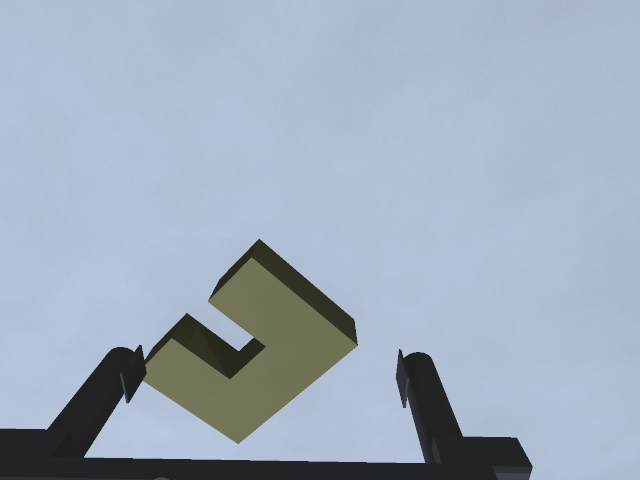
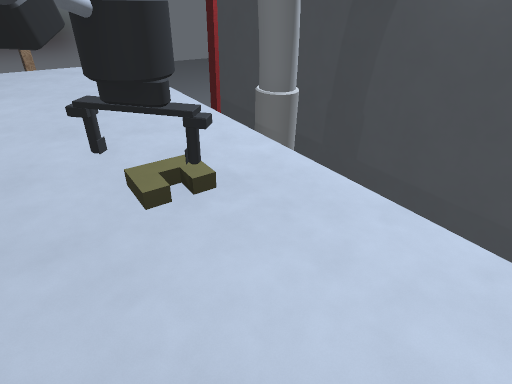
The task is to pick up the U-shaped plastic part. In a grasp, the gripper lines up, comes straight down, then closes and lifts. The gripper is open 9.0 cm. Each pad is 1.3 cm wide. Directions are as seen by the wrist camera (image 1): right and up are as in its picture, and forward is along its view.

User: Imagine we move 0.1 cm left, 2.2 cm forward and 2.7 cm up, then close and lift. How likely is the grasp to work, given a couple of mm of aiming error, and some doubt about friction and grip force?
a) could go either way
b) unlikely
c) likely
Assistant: a

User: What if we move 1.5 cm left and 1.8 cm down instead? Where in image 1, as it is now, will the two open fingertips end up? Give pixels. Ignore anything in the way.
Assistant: (103, 409) and (356, 413)

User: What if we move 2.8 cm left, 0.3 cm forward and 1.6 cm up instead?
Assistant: (70, 312) and (318, 316)

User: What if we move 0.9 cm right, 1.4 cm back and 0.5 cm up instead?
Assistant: (153, 357) and (434, 362)

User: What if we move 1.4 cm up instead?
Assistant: (144, 318) and (397, 323)
